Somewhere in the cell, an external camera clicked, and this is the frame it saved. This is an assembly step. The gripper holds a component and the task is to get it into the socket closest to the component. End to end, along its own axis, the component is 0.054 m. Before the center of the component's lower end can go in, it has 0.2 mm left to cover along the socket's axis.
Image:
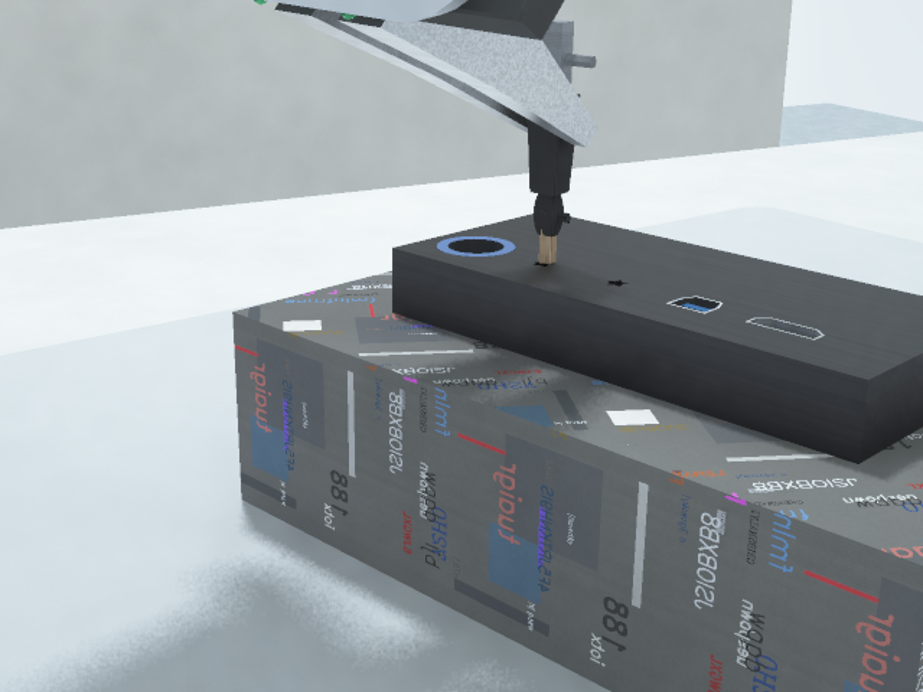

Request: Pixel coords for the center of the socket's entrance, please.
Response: [542, 263]
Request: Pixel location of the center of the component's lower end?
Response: [546, 262]
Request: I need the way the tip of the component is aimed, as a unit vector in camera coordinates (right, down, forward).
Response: [-0.02, 0.94, 0.34]
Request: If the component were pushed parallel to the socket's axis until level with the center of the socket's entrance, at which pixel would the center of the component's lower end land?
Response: [546, 262]
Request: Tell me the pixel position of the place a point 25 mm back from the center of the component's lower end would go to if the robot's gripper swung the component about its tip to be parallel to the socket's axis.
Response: [550, 153]
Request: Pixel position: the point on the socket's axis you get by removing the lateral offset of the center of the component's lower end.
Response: [543, 263]
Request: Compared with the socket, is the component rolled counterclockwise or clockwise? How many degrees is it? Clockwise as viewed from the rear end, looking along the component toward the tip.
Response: Can't tell exactly from this view: somewhere between 2.0° clockwise and 36.0° counterclockwise. A closer look or another angle would help.
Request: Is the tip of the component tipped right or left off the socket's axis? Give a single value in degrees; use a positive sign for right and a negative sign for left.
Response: -0.5
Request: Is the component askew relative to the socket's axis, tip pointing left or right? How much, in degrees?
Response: 0.5° left
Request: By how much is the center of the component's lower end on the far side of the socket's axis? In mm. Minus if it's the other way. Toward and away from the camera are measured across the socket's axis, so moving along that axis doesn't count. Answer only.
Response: 1
